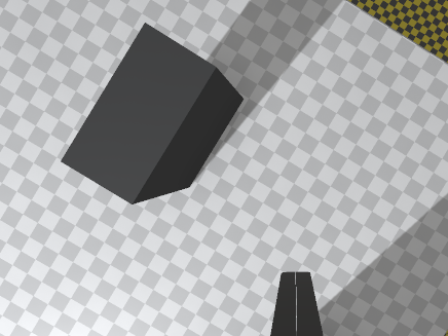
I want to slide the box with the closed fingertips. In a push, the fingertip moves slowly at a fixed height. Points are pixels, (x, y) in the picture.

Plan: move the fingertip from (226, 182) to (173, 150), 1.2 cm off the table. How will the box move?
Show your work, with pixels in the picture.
In the picture, it goes mostly left.
The center of mass is at (172, 123). Projected to the push's height, it's at (189, 128).
The push's line passes below the center of mass.
Pushing left, below the center of mass, turns it clockwise.
Answer: It slides, and turns clockwise by about 30° (seen from above).
